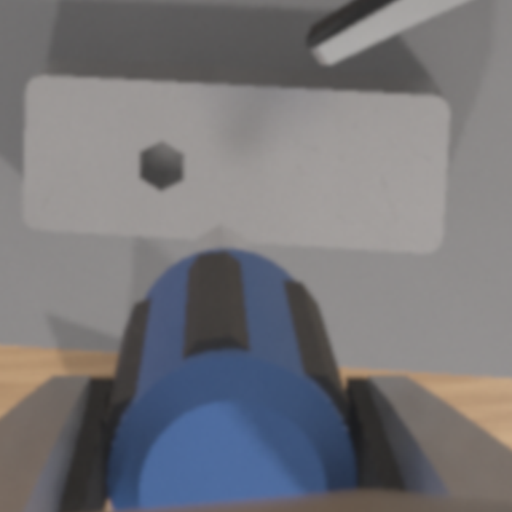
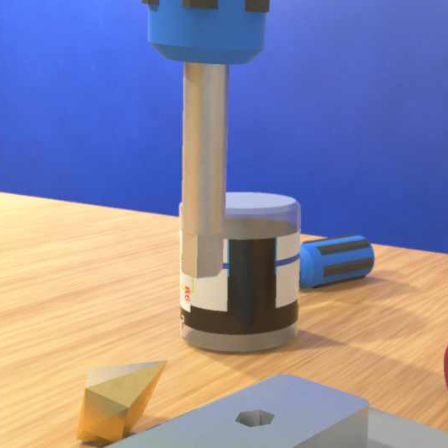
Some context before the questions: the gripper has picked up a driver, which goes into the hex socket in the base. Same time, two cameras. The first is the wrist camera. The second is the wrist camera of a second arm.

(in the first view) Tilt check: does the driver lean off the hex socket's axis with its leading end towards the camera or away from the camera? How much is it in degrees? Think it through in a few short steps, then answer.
Leading end at (221, 250)
50 mm back along its center line: (225, 343)
If it were straight, that would be at (197, 383)
The difference has a component of 44.7 px towards the camera
At about 7.82 px/mm, that's 44.7 / 7.82 = 5.7 mm
Its back end leans asin(5.7 / 50) = 7° that way, so its leading end points away from the camera
=> 7° away
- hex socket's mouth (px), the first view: (161, 166)
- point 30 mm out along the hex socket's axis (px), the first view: (142, 213)
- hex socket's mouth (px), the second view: (255, 418)
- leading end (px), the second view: (202, 272)
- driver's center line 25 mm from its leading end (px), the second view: (204, 159)
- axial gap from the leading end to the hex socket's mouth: 37.5 mm
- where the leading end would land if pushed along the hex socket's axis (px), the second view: (202, 434)
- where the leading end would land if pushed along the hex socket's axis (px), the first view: (233, 186)
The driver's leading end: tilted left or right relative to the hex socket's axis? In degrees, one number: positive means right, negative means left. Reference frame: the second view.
-1
